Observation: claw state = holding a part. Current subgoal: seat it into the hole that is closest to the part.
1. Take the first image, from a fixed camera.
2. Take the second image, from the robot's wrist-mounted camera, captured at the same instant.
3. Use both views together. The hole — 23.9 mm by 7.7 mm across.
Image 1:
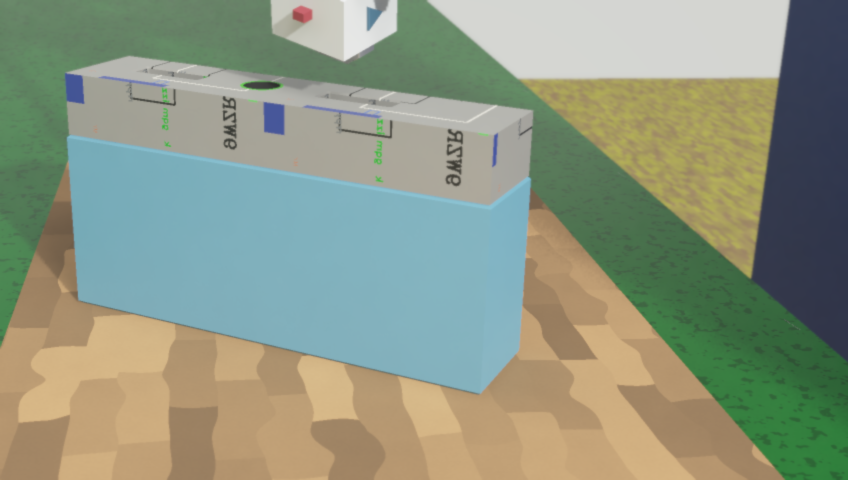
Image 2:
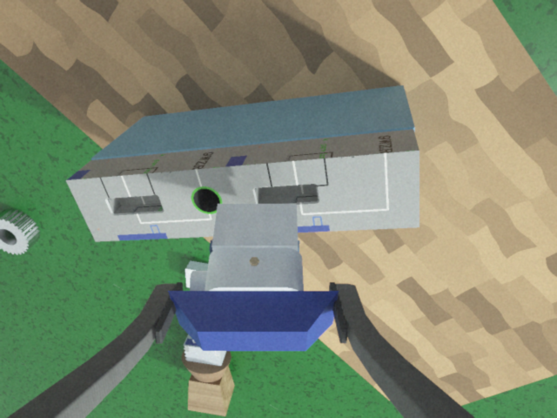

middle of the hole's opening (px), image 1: [358, 98]
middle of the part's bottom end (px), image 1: [334, 55]
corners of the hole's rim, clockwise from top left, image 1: [315, 96], [328, 91], [401, 101], [390, 106]
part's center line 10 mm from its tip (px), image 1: [334, 23]
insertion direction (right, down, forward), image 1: [-0.03, 0.94, 0.34]
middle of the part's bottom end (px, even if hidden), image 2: [259, 212]
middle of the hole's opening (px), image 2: [285, 195]
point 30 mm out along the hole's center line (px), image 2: [271, 242]
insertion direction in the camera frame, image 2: [0.17, -0.53, 0.83]
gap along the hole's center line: 12 mm
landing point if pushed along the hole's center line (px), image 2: [265, 195]
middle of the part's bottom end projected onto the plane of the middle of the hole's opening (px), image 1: [334, 95]
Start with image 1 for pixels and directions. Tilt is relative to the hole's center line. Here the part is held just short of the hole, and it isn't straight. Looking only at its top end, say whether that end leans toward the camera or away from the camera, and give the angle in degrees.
Toward the camera, 17°
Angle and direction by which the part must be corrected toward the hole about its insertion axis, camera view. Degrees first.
11° counterclockwise
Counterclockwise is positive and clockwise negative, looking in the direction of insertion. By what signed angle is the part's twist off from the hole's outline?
-11°
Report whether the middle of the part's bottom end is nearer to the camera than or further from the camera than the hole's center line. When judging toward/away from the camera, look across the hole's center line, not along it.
further
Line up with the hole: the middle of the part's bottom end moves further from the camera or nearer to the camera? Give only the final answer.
nearer
